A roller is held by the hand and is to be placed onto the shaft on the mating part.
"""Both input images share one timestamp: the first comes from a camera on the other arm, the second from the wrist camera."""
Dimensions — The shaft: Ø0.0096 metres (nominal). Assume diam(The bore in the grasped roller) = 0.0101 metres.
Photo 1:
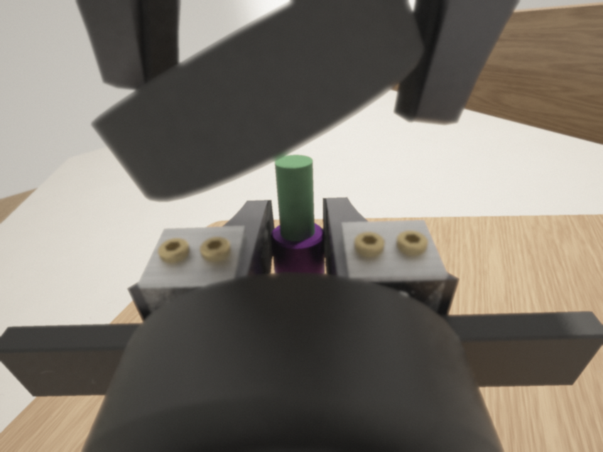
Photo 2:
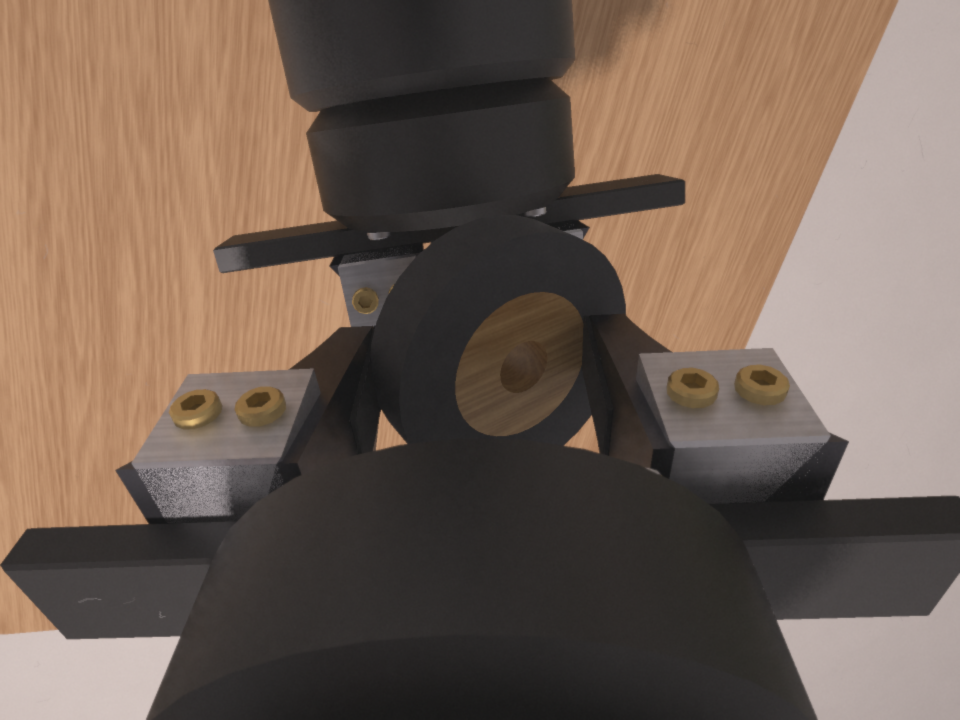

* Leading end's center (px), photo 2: [486, 339]
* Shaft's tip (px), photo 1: [293, 160]

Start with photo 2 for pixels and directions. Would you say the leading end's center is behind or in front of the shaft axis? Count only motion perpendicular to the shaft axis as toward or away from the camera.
In front

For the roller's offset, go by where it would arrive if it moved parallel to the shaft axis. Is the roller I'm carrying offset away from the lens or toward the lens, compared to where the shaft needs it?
It's offset toward the lens.
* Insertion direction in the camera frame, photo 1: [0.04, 0.87, 0.50]
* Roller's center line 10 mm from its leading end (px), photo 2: [516, 361]

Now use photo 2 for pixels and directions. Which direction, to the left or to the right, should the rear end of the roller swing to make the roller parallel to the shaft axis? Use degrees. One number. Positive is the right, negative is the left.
-24

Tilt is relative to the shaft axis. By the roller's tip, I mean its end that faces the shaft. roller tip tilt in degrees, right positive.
-24
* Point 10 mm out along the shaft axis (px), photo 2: [490, 430]
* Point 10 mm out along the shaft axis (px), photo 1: [291, 120]
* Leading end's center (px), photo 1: [278, 121]
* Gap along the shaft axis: 17 mm
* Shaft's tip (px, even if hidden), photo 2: [484, 405]
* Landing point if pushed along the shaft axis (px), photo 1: [284, 210]
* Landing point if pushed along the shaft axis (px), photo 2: [475, 304]

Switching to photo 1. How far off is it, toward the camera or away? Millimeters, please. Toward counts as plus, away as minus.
+26 mm

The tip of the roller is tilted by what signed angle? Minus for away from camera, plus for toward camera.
+4°

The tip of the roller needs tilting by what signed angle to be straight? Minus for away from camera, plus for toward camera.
-4°
